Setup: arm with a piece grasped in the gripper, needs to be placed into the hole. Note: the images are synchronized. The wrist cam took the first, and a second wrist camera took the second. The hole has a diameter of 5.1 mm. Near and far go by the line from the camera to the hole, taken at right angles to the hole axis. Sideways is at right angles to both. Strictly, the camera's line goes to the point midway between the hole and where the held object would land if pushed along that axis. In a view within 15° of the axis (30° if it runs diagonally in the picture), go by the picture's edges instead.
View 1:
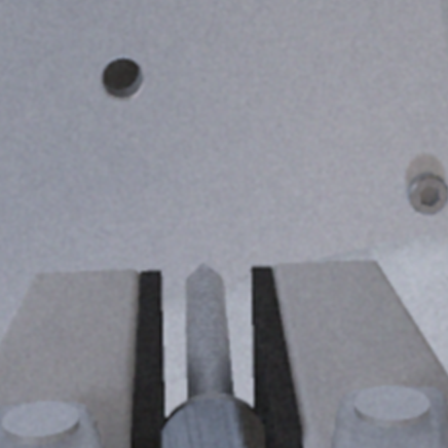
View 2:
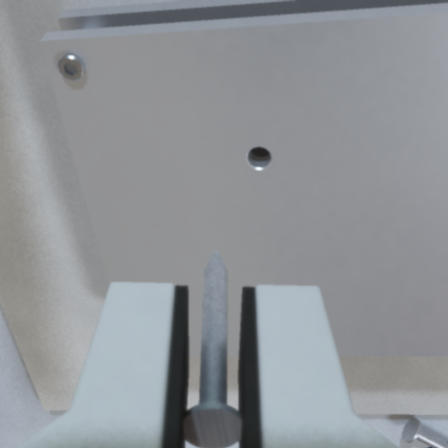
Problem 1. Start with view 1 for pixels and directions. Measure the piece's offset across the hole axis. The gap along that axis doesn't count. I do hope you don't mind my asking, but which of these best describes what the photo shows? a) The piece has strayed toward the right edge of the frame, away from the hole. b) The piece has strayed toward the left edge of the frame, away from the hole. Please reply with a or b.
a
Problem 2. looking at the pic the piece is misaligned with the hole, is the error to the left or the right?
to the right
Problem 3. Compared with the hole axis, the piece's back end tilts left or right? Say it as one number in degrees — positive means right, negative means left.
-7
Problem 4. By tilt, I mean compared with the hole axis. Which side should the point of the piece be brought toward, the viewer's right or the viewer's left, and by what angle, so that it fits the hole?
The viewer's left, 7°
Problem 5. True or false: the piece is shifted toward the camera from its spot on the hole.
False
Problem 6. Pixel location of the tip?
(203, 265)
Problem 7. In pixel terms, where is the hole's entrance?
(122, 78)
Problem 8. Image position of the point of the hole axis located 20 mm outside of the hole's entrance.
(139, 120)
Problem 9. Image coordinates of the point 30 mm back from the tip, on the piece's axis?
(211, 408)
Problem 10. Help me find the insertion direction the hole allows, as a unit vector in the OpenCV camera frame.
[-0.19, -0.14, 0.97]
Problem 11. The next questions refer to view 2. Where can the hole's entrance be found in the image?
(259, 158)
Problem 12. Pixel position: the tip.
(216, 250)
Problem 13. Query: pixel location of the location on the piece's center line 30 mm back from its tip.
(213, 388)
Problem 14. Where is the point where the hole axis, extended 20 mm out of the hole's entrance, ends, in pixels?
(249, 210)
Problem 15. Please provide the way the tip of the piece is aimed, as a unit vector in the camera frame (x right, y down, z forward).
[-0.01, -0.65, 0.76]
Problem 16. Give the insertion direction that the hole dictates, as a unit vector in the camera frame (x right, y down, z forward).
[0.11, -0.64, 0.76]
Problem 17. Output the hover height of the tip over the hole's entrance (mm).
44.2 mm
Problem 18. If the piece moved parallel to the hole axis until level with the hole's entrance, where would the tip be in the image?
(244, 122)
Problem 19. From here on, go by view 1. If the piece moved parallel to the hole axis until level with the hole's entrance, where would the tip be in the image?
(152, 140)
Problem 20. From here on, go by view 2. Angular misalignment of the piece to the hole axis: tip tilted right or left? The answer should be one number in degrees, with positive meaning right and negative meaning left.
-7
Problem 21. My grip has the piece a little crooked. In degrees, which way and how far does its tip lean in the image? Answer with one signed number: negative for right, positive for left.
7°
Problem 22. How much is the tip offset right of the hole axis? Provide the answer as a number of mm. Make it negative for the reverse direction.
-4.5
